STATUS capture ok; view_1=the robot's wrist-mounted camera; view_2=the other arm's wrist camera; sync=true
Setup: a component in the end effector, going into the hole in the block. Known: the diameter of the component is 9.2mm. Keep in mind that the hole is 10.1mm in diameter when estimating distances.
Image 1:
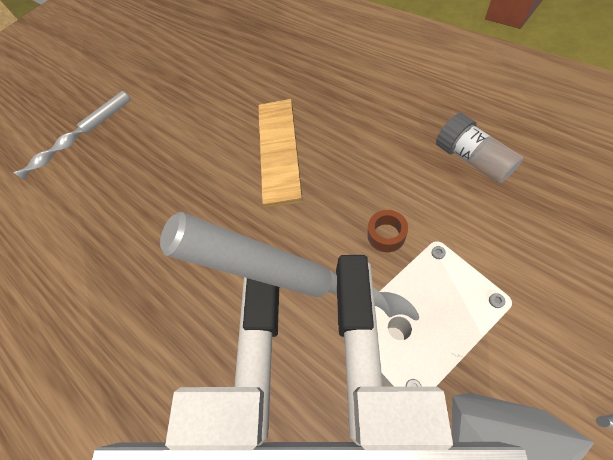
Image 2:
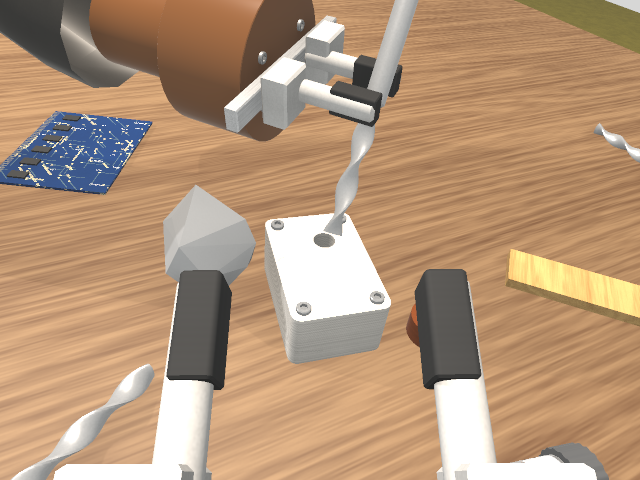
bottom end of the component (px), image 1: [410, 311]
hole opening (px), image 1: [399, 328]
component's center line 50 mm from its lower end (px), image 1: [336, 287]
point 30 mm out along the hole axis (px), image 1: [409, 312]
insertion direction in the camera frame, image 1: [0.14, 0.44, 0.89]
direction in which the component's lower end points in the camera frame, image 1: [0.68, 0.31, 0.67]
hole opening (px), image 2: [324, 240]
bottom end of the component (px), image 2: [332, 233]
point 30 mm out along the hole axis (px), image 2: [331, 186]
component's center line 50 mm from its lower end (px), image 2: [368, 121]
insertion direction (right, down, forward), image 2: [-0.09, 0.75, 0.66]
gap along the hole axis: 9.4 mm
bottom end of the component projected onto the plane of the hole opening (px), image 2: [330, 249]
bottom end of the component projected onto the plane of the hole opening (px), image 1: [407, 316]

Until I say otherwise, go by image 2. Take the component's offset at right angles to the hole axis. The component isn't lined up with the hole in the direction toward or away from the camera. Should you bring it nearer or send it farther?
Farther

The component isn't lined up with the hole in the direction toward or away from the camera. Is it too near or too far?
Too near

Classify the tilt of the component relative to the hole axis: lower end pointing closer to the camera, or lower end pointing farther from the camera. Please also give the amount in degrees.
closer, 33°

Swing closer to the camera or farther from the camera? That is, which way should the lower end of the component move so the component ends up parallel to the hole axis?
farther

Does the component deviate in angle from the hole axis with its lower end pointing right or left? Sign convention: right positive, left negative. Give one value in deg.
-10

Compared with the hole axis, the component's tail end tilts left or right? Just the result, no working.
right
